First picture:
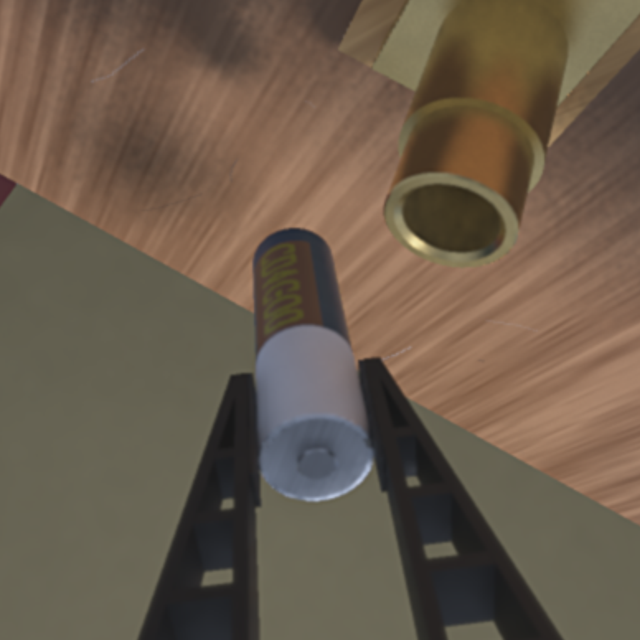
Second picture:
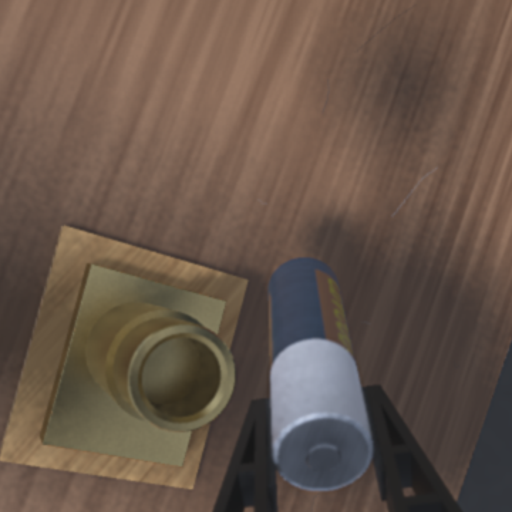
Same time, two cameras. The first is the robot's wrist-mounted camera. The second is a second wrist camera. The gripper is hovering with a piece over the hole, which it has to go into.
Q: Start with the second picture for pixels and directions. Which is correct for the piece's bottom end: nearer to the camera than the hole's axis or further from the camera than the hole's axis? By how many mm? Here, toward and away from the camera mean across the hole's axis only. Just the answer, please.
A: Further, 22.8 mm

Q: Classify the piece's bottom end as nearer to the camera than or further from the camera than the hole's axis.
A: Further

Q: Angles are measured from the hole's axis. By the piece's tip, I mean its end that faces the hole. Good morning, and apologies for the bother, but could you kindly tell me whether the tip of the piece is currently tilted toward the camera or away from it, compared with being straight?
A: Away

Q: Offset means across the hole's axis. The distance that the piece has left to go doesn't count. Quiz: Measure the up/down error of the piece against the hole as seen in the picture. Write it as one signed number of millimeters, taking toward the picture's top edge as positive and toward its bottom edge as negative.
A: +30.0 mm

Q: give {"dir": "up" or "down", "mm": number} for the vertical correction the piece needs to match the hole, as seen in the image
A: {"dir": "down", "mm": 30.0}

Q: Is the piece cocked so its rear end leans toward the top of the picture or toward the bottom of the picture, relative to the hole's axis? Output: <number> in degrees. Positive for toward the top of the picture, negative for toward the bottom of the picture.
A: -30

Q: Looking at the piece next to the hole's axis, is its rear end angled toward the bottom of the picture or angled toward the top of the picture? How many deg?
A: Down, 30°
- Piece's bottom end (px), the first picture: x=293, y=263
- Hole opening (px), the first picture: x=448, y=224
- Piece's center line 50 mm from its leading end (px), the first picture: x=309, y=400
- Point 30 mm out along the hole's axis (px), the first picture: x=413, y=343
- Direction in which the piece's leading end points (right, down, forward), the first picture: [-0.07, -0.50, 0.86]
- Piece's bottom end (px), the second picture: x=303, y=288
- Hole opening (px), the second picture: x=183, y=378
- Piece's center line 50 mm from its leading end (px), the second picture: x=317, y=404
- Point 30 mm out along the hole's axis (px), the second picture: x=221, y=399
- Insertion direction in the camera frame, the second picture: [-0.43, -0.08, 0.90]
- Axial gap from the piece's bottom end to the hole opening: 4.7 mm
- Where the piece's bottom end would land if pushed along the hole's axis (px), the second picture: x=296, y=288
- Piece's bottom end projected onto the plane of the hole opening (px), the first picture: x=299, y=247

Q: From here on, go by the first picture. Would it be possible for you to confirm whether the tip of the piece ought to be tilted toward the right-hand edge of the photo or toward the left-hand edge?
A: It ought to be tilted toward the right-hand edge.

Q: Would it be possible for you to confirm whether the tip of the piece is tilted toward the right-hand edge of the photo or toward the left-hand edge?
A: It is tilted toward the left-hand edge.
